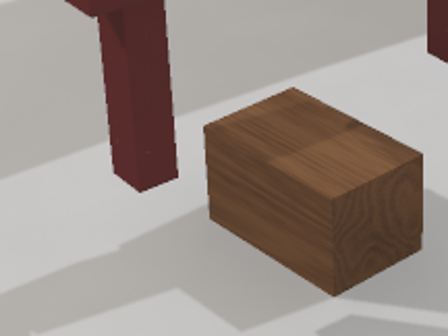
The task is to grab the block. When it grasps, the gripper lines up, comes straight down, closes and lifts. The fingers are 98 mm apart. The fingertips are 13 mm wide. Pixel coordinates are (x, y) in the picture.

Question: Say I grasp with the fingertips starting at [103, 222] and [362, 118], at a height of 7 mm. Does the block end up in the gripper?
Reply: No
